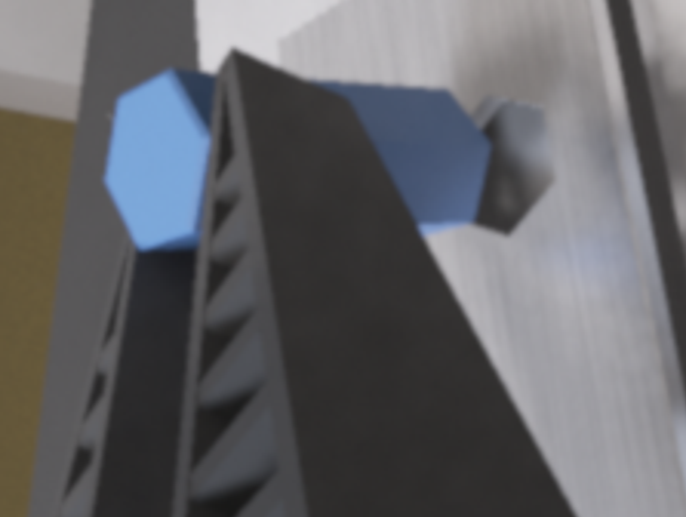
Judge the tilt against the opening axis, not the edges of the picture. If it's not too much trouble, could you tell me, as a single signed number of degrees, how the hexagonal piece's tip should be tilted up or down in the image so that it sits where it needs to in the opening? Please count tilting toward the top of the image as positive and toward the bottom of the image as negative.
-7°

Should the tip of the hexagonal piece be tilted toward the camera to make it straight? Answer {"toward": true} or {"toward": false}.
{"toward": true}

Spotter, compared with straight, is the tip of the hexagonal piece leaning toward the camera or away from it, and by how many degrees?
Away from the camera, 3°

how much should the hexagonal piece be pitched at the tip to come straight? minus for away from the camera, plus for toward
+3°

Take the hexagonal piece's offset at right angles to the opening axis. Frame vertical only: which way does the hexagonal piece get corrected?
Toward the top

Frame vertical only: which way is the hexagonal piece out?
Toward the bottom

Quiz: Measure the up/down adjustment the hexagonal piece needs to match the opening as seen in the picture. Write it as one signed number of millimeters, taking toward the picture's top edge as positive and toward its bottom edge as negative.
+1.8 mm
